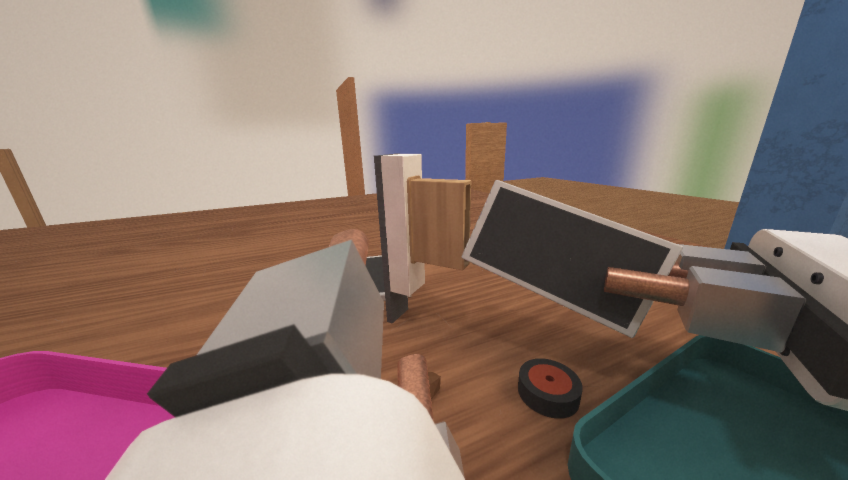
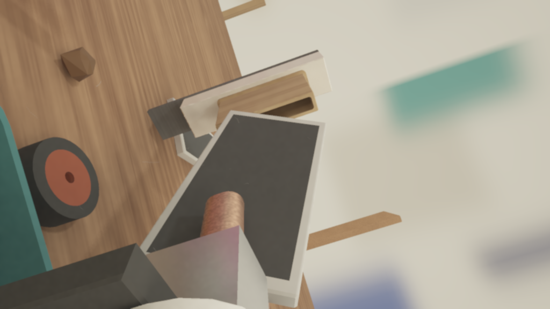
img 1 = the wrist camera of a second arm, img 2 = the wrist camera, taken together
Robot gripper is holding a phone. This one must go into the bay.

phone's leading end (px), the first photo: (478, 219)
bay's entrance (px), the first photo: (467, 226)
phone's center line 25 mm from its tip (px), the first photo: (513, 234)
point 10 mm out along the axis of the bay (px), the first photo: (480, 228)
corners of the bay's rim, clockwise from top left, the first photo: (465, 185), (470, 183), (468, 263), (464, 267)
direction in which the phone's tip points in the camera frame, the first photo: [-0.85, -0.41, 0.33]
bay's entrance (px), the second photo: (266, 118)
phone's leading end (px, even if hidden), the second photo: (277, 121)
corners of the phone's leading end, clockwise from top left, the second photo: (231, 110), (325, 123), (323, 131), (231, 119)
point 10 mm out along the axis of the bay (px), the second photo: (267, 124)
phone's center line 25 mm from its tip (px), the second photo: (267, 144)
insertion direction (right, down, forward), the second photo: [-0.08, -0.48, 0.87]
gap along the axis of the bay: 8 mm
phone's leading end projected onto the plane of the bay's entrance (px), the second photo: (276, 115)
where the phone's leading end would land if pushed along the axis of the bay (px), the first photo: (467, 218)

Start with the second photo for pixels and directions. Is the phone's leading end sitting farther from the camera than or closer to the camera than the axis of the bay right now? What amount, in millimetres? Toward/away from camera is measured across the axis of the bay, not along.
0 mm

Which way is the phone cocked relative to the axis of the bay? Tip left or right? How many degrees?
16.9° right

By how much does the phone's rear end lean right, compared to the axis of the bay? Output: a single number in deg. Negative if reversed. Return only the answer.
-16.9

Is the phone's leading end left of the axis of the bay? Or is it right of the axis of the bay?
right

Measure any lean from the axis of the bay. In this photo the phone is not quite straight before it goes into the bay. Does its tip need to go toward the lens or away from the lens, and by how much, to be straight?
Away from the lens, 4.8°

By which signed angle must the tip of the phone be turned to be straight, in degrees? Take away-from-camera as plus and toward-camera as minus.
+4.8°

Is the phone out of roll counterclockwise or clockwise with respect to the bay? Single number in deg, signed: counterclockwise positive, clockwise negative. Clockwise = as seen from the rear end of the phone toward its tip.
-20.9

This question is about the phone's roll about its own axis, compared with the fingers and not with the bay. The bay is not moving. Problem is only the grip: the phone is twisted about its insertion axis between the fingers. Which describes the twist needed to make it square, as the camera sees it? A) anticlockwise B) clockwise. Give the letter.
A

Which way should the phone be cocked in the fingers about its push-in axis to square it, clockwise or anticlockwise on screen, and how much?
anticlockwise, 21.1°
